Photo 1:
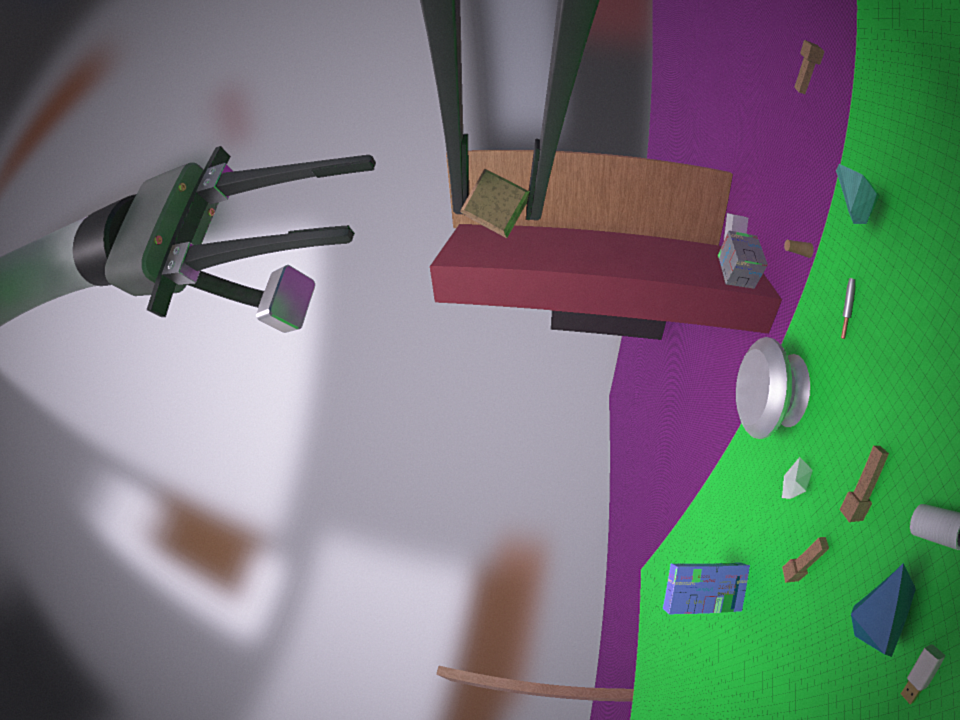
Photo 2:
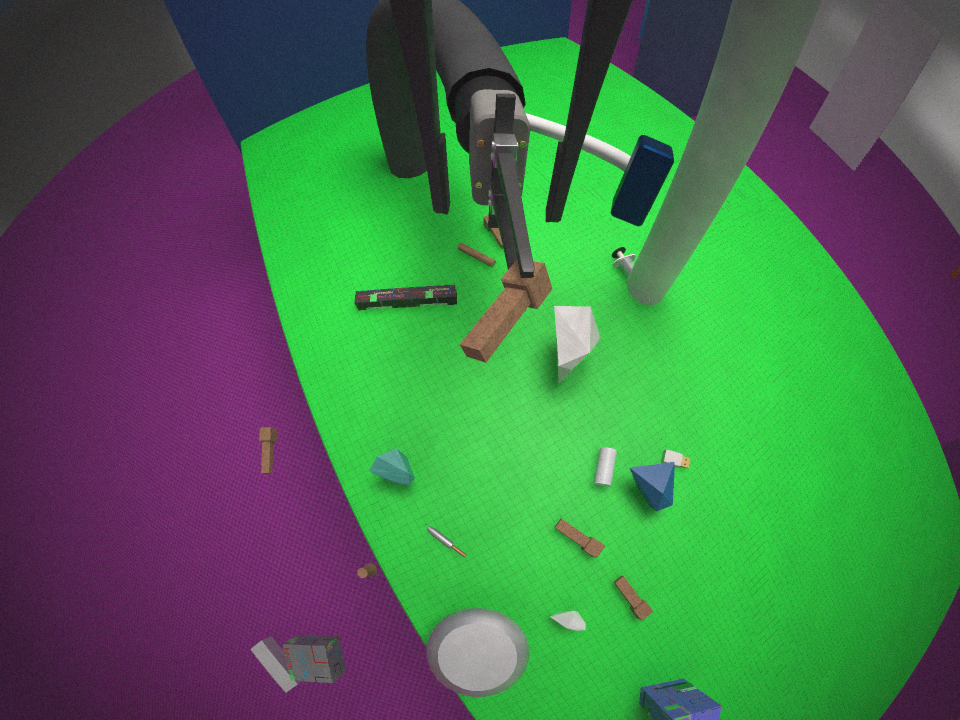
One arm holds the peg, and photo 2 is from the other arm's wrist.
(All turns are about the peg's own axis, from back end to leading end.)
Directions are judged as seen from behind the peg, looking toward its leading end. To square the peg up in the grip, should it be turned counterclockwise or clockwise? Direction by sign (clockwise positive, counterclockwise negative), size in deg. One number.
-24
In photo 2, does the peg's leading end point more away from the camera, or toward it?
Toward
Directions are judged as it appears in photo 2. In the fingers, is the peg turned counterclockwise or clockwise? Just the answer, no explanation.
Counterclockwise
